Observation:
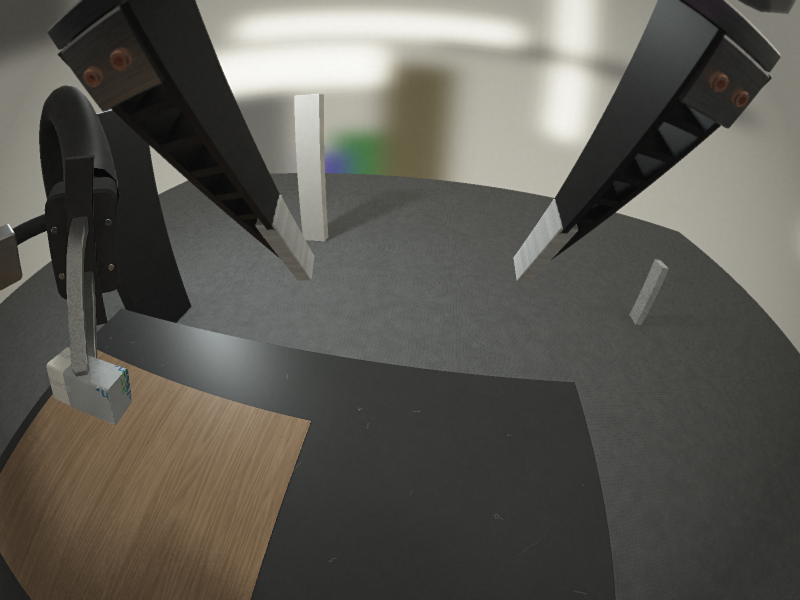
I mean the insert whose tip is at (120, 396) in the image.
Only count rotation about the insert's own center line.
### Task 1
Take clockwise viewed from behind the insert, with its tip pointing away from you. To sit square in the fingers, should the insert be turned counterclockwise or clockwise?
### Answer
Clockwise

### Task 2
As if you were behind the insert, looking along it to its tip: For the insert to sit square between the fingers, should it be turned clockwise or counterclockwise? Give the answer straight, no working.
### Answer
Clockwise

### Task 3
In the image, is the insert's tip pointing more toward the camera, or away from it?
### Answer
Toward
